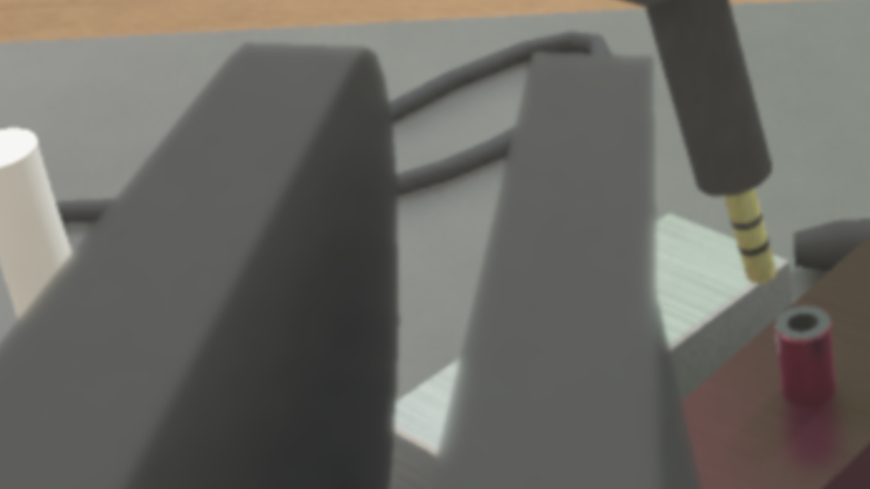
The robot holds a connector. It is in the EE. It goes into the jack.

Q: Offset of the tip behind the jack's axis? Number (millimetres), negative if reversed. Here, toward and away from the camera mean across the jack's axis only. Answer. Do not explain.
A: -8.9
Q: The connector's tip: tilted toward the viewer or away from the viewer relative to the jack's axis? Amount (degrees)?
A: away, 1 degree
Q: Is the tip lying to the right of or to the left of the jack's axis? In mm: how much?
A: left, 4.1 mm
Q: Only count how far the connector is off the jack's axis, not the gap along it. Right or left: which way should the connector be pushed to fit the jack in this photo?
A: It should be pushed to the right.
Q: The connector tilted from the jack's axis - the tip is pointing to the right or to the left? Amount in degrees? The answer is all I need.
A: right, 8 degrees
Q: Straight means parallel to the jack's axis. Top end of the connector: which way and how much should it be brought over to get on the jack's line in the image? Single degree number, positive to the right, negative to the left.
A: 8°
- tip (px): [762, 277]
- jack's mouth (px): [802, 322]
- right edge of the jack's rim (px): [818, 321]
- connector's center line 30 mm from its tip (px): [699, 47]
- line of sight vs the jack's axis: 54 degrees
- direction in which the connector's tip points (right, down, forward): [0.24, 0.80, 0.55]
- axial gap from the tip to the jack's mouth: 13.2 mm
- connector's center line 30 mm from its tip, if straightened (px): [737, 39]
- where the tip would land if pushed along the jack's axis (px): [772, 371]
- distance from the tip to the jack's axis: 9.8 mm
